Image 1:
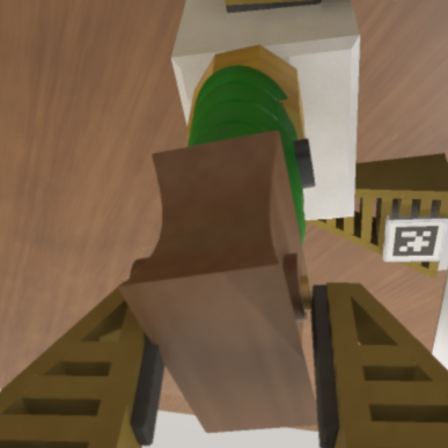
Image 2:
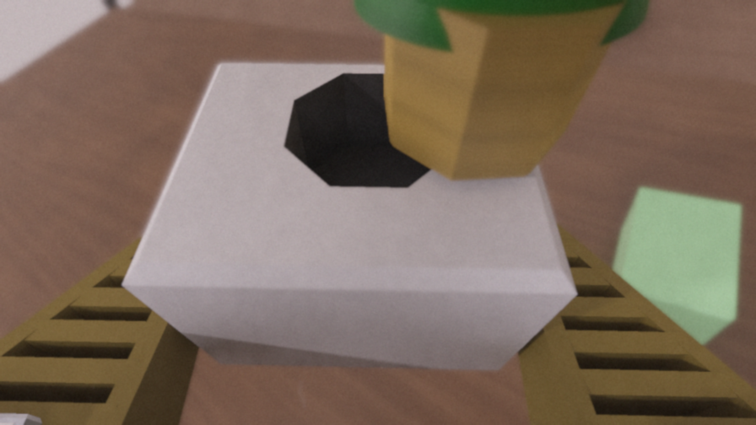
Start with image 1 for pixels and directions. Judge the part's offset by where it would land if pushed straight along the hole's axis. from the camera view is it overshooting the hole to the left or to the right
to the left

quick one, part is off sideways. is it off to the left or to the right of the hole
to the left

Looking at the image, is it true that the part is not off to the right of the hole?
Yes

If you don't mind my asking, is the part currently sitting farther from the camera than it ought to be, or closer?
closer

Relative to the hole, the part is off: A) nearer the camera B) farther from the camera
A
